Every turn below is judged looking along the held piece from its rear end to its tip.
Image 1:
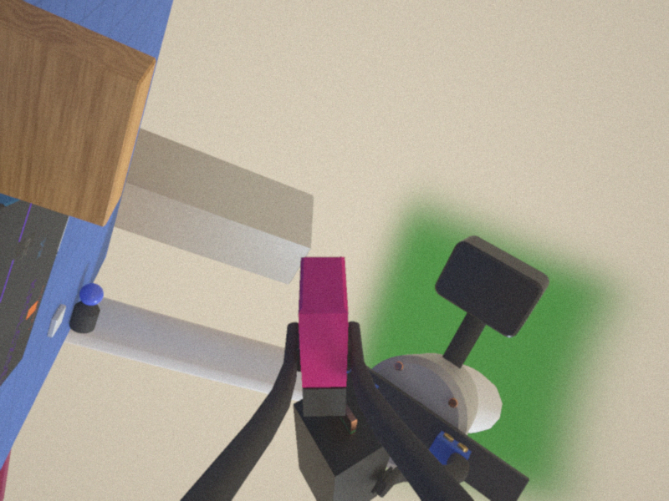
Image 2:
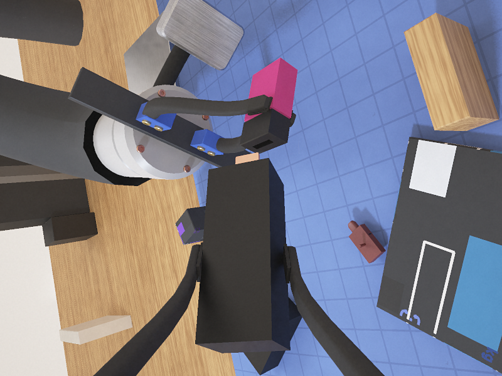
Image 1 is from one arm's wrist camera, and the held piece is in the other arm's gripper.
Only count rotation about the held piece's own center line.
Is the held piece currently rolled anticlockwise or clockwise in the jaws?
Anticlockwise
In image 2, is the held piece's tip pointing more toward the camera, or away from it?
Away
